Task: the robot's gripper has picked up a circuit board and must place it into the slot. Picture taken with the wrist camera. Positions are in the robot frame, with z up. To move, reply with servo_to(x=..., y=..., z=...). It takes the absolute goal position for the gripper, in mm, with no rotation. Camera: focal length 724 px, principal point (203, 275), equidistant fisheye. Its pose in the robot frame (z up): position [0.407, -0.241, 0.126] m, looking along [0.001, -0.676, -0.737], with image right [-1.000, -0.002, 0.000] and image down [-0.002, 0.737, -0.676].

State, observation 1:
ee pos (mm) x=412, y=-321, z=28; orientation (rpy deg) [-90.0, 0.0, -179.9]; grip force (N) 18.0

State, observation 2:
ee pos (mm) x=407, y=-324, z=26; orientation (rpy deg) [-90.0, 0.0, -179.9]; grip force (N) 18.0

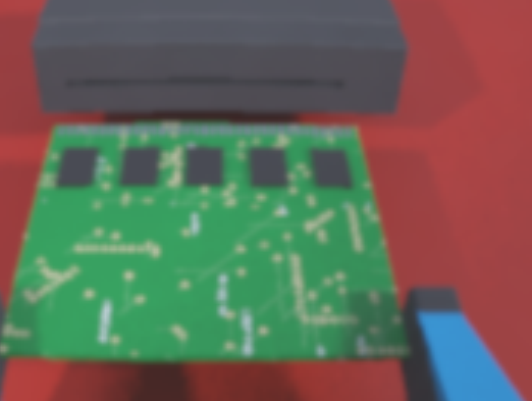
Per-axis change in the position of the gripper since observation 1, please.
x=-5, y=-3, z=-2
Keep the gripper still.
servo_to(x=407, y=-324, z=26)
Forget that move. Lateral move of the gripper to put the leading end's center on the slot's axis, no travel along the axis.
servo_to(x=407, y=-324, z=26)
